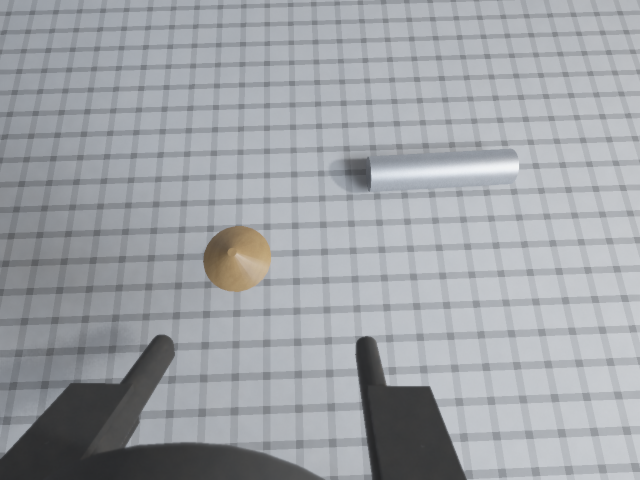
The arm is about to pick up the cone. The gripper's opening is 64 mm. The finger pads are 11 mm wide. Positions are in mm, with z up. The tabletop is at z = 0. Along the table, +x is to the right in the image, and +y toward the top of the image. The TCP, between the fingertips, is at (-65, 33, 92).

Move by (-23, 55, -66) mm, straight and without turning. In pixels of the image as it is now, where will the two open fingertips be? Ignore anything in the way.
(187, 246) and (301, 247)

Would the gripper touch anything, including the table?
No.

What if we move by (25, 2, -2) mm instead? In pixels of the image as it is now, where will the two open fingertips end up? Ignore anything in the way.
(246, 341) and (424, 342)

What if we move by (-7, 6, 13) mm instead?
(141, 328) and (337, 330)

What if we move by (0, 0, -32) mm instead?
(201, 348) and (348, 350)

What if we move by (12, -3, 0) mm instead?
(207, 355) and (389, 357)
